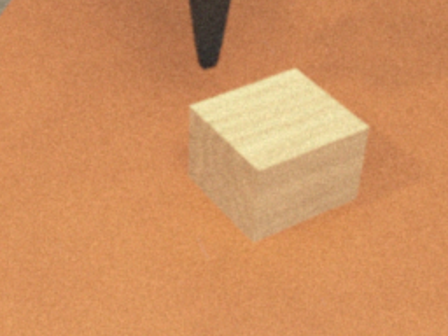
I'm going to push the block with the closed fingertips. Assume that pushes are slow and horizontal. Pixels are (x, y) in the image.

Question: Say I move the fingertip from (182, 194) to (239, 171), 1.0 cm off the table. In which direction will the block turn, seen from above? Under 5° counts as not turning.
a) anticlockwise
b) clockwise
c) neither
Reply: b
